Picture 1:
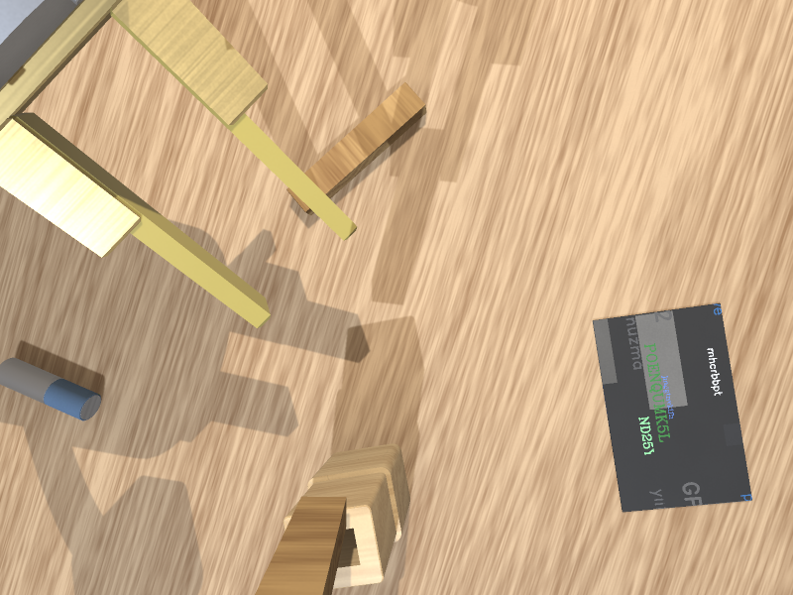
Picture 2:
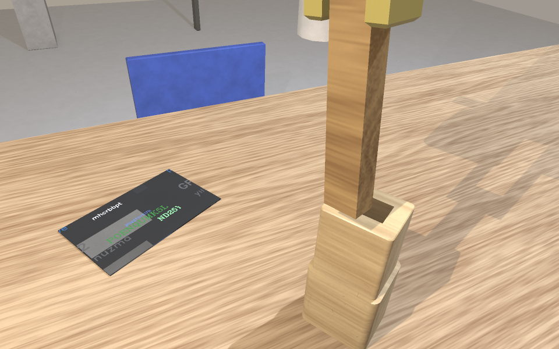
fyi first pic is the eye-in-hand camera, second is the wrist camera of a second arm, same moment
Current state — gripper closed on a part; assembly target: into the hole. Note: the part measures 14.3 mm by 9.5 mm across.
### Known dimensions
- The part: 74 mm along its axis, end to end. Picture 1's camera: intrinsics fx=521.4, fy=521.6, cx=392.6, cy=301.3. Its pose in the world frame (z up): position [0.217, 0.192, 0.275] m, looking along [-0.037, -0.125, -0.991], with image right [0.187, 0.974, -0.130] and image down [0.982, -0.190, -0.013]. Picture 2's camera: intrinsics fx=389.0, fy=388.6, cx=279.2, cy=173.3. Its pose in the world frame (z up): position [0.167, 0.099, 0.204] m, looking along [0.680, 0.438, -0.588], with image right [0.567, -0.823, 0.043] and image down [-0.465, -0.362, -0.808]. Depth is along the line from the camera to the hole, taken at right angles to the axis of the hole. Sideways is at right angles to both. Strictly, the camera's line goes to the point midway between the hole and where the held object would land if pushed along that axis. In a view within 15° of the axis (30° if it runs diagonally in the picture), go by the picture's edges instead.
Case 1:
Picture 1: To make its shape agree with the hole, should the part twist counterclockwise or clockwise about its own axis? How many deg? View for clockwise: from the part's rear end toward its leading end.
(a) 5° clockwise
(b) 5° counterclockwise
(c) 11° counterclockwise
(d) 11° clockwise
c
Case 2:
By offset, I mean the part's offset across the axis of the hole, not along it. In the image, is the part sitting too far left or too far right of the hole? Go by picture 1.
Left
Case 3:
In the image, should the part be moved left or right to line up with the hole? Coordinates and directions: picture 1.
Right
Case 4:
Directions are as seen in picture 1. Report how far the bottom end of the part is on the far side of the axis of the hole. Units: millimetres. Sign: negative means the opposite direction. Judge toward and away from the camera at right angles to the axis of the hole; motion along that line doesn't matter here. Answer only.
-14
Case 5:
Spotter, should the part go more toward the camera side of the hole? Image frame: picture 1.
No
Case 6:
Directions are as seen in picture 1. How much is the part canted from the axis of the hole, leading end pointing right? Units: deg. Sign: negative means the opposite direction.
-7
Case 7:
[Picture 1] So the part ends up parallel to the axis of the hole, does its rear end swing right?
No
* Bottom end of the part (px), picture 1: (323, 511)
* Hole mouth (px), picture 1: (332, 549)
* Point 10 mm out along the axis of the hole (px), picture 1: (324, 564)
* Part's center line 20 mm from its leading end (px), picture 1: (314, 540)
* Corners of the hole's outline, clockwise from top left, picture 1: (304, 534), (353, 528), (360, 565), (311, 571)
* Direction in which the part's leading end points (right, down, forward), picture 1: [0.00, -0.01, 1.00]
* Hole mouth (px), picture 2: (368, 206)
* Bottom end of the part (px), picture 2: (347, 206)
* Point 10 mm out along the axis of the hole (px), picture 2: (373, 186)
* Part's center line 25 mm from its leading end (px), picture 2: (351, 144)
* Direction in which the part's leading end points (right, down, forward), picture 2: [0.03, 0.86, 0.50]
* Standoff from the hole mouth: 10 mm
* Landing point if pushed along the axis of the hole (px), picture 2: (343, 225)
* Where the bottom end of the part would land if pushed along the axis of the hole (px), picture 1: (331, 500)
